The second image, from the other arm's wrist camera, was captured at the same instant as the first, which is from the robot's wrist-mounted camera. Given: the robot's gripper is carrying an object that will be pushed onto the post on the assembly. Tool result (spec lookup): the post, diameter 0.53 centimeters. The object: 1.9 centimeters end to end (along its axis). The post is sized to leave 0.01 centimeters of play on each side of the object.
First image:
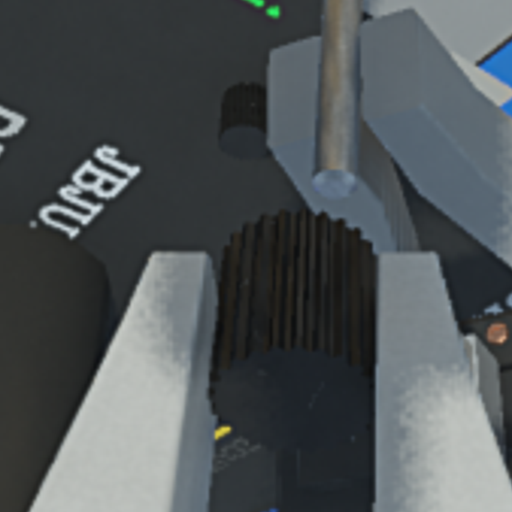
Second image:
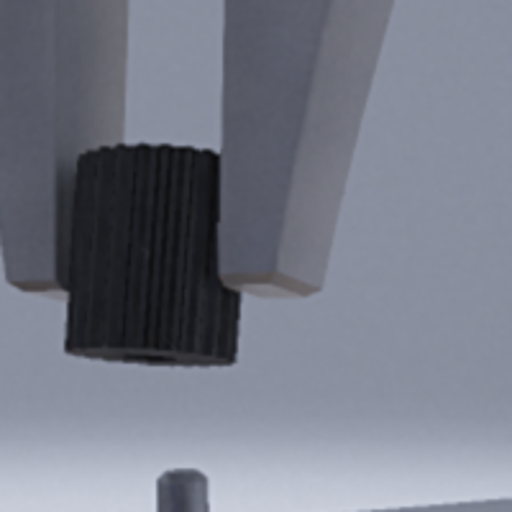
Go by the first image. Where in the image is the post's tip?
[334, 189]
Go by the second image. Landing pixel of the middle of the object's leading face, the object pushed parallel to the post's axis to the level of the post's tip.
[152, 469]
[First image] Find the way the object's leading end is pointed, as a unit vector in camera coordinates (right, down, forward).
[-0.04, -0.70, 0.72]
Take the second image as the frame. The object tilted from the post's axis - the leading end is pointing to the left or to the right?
left
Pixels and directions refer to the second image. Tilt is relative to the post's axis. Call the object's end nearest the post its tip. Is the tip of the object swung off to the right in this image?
No.
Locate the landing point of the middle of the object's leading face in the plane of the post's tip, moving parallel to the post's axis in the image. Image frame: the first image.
[304, 185]
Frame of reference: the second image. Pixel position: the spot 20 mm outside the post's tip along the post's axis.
[177, 264]
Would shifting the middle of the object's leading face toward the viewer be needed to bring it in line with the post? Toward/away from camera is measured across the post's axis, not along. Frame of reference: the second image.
yes
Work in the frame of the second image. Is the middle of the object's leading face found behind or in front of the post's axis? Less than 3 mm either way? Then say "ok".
ok
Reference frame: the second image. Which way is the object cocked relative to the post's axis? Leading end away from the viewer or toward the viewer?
toward
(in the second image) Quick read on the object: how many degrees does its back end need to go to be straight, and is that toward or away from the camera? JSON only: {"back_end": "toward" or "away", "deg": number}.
{"back_end": "toward", "deg": 9}
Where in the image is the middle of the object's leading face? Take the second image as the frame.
[149, 357]
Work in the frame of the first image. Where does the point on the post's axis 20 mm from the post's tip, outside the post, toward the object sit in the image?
[329, 340]
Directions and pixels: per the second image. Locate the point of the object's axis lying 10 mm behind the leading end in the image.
[157, 256]
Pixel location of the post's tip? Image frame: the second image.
[182, 471]
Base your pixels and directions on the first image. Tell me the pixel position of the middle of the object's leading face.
[299, 266]
